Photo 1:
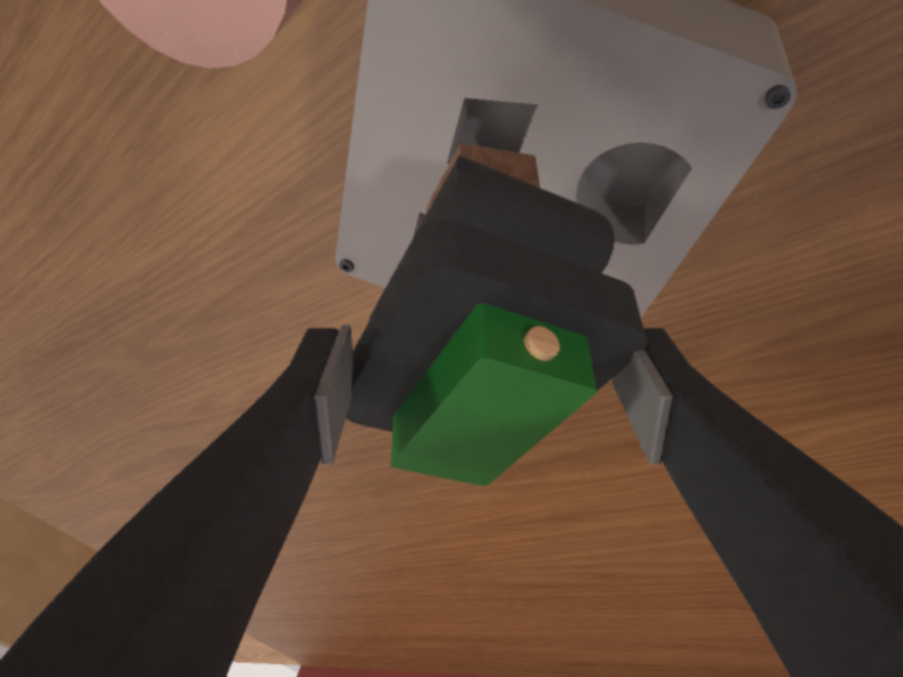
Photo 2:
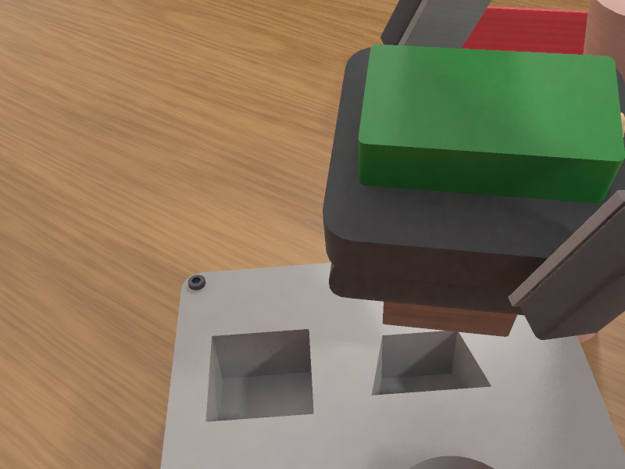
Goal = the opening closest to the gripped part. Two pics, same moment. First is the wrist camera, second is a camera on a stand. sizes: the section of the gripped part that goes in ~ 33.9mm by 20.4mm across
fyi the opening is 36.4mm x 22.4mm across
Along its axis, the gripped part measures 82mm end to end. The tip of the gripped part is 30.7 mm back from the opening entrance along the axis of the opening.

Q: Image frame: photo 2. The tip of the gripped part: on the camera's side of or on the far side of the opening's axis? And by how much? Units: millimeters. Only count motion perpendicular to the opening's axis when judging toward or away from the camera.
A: 0.5 mm to the camera's side
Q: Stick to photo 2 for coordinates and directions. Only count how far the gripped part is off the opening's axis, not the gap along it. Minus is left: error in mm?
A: 4.1 mm
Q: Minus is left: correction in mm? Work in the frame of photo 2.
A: -4.1 mm
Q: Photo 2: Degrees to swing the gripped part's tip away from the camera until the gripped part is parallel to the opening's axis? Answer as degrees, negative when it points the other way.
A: -14
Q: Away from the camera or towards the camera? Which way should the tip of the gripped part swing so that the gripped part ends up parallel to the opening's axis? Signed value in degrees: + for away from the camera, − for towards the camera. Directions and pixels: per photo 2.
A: -14
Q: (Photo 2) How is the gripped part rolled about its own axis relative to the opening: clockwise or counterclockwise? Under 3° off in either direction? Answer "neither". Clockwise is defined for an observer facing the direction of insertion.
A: clockwise
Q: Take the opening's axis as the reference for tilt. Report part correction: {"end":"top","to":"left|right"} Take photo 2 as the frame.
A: {"end":"top","to":"left"}
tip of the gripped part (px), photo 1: [474, 185]
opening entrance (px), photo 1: [487, 143]
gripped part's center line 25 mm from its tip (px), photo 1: [476, 244]
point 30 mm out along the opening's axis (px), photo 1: [466, 193]
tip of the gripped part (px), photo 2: [445, 299]
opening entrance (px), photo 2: [425, 360]
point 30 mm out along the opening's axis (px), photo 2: [431, 297]
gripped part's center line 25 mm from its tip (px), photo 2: [455, 254]
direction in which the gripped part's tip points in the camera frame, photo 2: [0.07, 0.52, 0.85]
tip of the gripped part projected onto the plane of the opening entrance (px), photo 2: [438, 363]
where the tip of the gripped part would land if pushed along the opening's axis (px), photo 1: [494, 134]
